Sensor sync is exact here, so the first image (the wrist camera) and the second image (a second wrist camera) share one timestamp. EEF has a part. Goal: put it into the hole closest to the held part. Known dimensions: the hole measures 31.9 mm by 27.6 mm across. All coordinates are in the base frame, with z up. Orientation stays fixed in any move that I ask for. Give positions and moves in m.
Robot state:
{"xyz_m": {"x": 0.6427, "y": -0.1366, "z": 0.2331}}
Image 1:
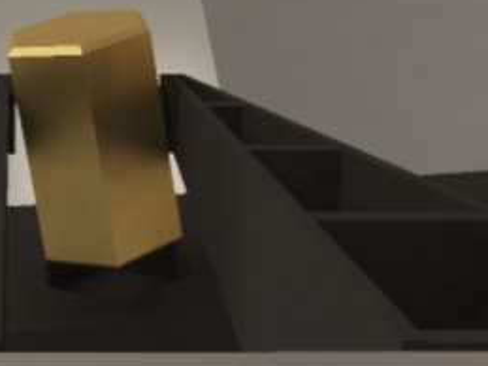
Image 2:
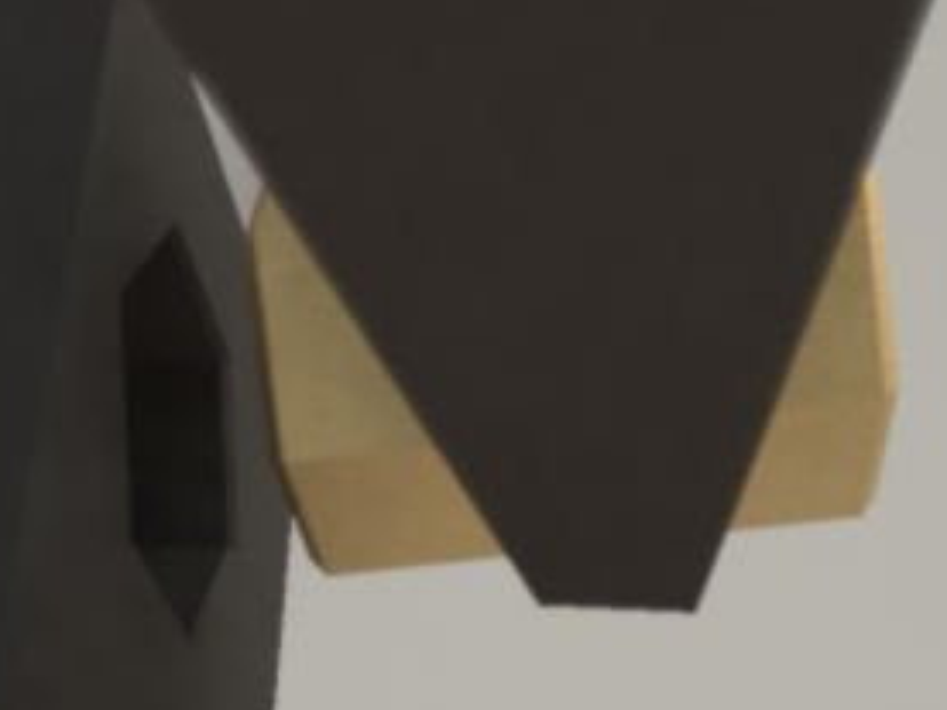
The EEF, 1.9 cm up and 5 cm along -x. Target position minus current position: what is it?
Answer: {"x": -0.0500, "y": 0.0000, "z": 0.0190}
